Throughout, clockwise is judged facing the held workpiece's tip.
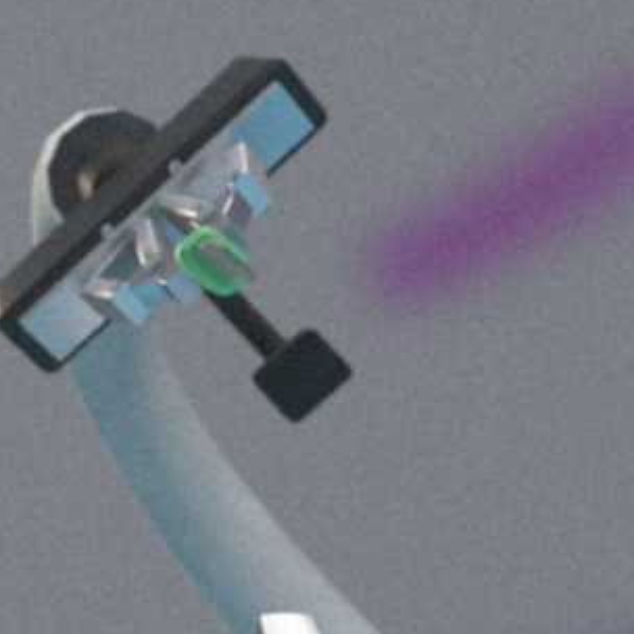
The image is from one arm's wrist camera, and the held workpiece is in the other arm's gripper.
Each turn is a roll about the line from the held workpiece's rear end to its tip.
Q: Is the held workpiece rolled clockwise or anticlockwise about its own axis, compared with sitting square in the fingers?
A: Anticlockwise
